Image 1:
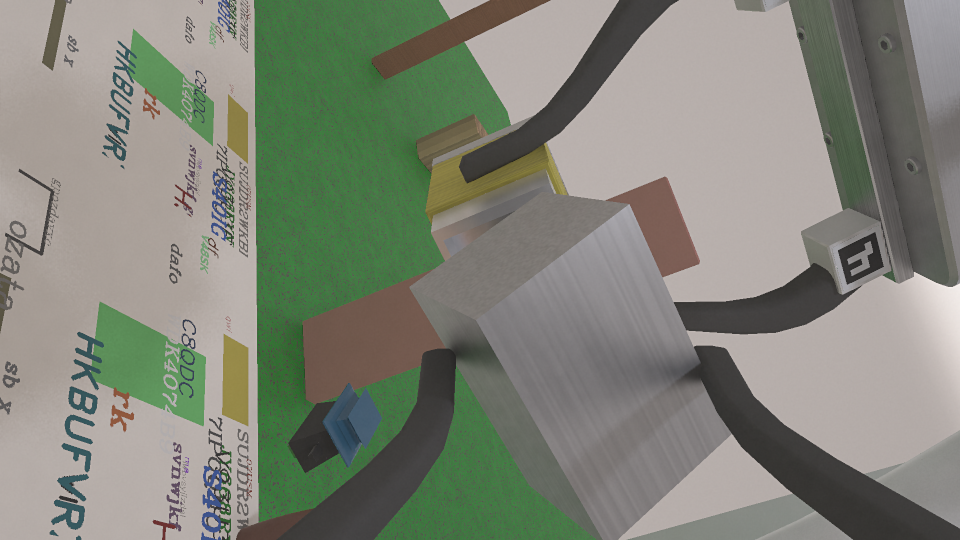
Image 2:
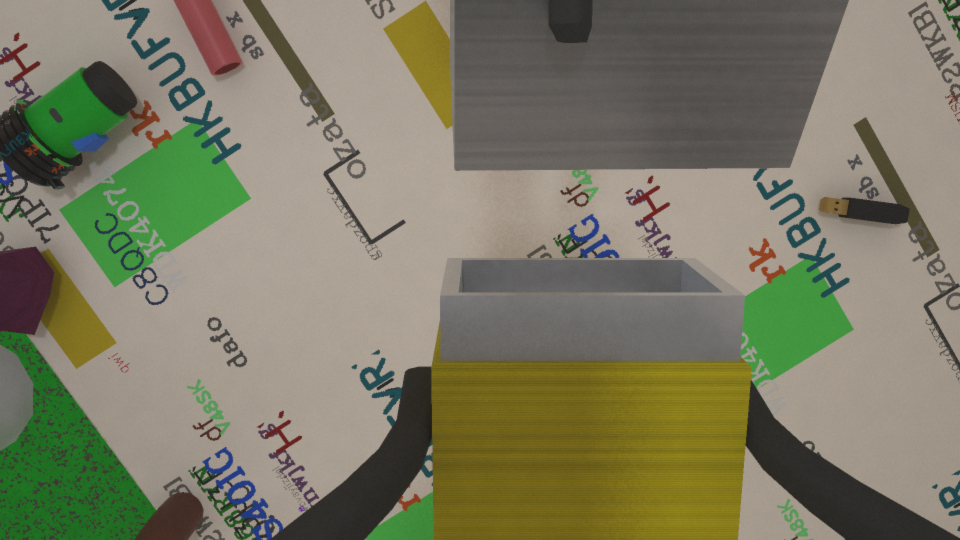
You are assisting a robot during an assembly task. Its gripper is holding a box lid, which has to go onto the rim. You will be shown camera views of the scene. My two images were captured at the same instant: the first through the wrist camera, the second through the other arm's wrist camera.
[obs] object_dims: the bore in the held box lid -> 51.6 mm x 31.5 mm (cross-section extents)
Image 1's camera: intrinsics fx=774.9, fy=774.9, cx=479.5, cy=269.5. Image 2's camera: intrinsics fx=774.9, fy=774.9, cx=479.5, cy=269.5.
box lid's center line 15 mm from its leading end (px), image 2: (618,34)

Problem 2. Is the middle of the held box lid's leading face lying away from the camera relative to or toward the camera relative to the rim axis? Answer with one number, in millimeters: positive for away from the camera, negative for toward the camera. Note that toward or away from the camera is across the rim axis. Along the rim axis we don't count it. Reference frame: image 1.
-3.5
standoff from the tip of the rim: 29.1 mm

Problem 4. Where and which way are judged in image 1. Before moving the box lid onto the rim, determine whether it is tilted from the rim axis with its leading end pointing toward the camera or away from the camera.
away

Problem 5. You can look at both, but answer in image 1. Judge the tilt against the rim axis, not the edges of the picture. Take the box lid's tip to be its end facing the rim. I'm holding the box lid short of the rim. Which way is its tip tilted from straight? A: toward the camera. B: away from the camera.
B
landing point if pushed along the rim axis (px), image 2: (600,275)

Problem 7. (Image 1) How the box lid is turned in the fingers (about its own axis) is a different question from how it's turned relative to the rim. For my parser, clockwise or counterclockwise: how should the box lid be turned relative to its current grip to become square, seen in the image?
clockwise

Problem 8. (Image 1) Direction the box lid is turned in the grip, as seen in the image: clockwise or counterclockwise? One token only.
counterclockwise
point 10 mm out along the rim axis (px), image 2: (582,221)
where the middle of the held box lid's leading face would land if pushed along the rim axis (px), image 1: (526,283)
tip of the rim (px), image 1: (530,295)
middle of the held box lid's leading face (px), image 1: (534,343)
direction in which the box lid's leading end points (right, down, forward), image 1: [-0.45, -0.16, 0.88]
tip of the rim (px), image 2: (580,274)
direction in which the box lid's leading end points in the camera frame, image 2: [-0.02, 0.74, 0.67]
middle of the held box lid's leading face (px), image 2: (605,114)
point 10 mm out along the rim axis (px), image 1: (532,314)

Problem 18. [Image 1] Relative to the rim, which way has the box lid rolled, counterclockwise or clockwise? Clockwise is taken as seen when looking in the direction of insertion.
counterclockwise

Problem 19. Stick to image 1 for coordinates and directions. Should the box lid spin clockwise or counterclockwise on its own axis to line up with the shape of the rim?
clockwise
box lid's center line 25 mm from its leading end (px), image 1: (603,376)
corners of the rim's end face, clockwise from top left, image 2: (447,258), (695,258), (745,295), (439,295)
